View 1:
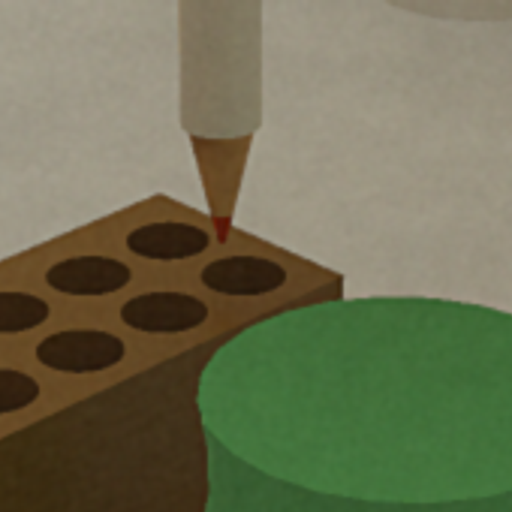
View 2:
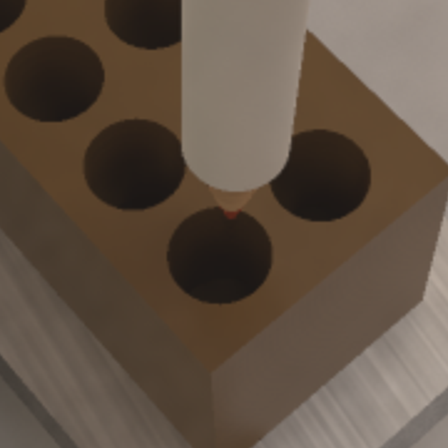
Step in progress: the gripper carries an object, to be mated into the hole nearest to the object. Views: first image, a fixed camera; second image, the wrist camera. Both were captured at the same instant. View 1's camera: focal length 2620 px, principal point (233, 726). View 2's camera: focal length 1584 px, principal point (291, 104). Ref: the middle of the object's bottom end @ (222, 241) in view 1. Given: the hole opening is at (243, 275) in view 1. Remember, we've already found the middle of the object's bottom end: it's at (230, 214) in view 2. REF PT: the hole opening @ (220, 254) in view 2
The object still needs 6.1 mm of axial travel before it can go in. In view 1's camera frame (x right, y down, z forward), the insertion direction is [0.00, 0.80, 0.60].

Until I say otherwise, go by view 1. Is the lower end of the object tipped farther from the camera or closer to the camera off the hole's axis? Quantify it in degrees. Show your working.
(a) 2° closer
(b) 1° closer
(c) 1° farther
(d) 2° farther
Lower end at (222, 241)
30 mm back along its center line: (220, 82)
If it were straight, that would be at (221, 84)
The difference has a component of 2.9 px farther from the camera
At about 2.31 px/mm, that's 2.9 / 2.31 = 1.3 mm
Its rear end leans asin(1.3 / 30) = 2° that way, so its lower end points closer to the camera
=> a
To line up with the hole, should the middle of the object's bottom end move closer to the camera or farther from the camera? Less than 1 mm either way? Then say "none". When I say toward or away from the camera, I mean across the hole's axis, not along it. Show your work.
View 1: lower end at (222, 241), hole at (243, 275)
View 2: lower end at (230, 214), hole at (220, 254)
Let g be the gap along the axis, d the offset away from view 1's camera, and s the offset to the right in view 1
s ≈ -3.8 mm
In view 1 it looks 6.1 mm out along the axis: 0.89 g + 0.45 d = 6.1
In view 2 it looks 1.8 mm across the axis (right is positive): 0.99 d - 0.11 s = 1.8
Solving: g = 6.1 mm, d = 1.4 mm
=> closer
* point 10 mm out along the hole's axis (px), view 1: (243, 225)
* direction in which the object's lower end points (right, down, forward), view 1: [0.01, 0.82, 0.57]
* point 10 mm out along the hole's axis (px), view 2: (218, 226)
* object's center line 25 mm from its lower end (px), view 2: (236, 133)
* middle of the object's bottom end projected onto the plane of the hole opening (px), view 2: (231, 231)
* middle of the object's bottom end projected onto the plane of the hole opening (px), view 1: (222, 272)
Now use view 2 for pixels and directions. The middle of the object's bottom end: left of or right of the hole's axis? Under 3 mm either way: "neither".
neither
